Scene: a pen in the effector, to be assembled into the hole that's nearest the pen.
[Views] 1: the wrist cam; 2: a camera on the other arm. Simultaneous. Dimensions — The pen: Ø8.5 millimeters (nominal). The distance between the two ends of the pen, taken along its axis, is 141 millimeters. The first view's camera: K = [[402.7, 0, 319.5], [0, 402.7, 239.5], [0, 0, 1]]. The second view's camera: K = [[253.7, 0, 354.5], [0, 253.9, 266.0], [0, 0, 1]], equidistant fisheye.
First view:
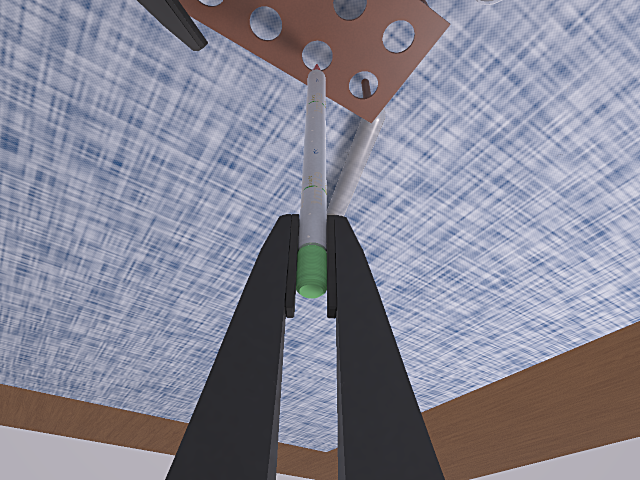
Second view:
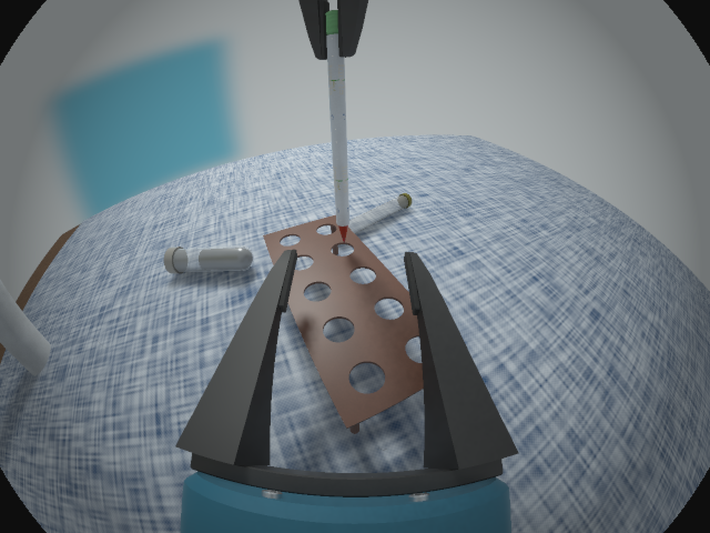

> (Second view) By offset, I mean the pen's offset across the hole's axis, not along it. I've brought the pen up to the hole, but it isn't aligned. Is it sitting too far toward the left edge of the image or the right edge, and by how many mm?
The right edge, 1.4 mm
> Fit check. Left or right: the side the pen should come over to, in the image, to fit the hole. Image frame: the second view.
Left
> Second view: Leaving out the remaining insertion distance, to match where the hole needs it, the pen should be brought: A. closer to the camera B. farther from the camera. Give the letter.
A
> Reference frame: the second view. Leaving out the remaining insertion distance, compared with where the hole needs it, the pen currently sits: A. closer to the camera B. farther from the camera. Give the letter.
B
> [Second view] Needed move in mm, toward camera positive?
1.7 mm
